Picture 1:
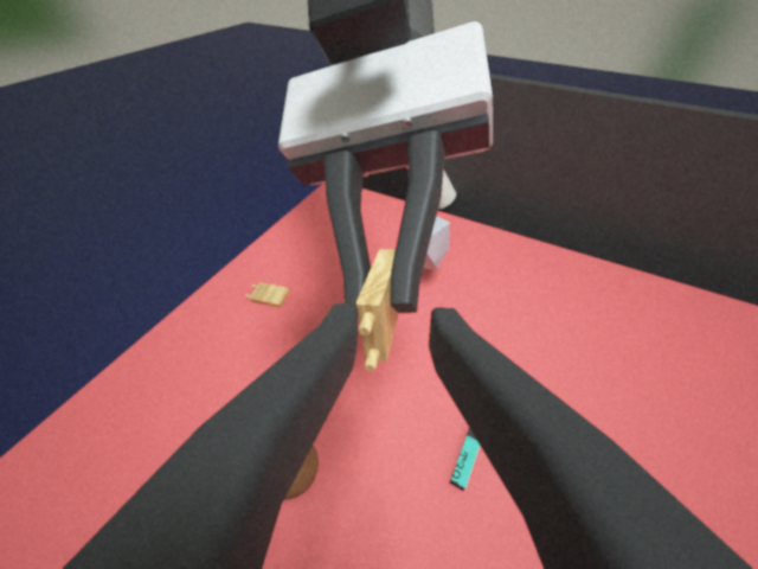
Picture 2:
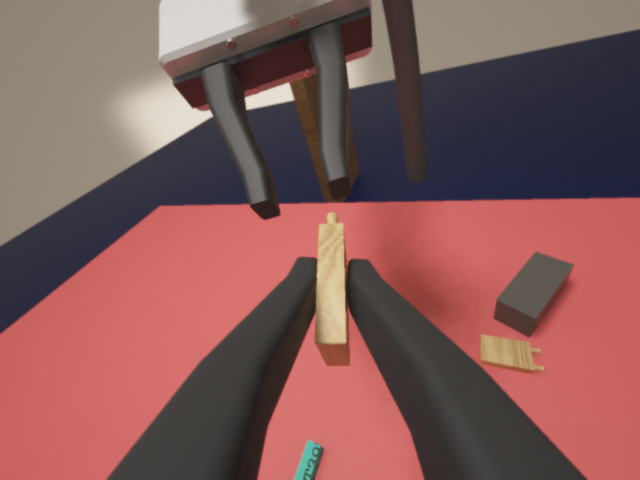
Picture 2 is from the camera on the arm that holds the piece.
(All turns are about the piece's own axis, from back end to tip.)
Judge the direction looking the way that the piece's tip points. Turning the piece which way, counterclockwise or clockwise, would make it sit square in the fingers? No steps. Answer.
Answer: Clockwise
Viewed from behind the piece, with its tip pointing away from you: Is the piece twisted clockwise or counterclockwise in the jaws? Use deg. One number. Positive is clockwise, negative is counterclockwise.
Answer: -8
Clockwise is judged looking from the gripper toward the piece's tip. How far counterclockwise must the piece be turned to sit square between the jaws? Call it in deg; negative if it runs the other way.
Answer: -8
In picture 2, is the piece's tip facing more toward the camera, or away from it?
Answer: Away
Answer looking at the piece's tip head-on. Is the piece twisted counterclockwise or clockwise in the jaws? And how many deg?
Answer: Clockwise, 8°
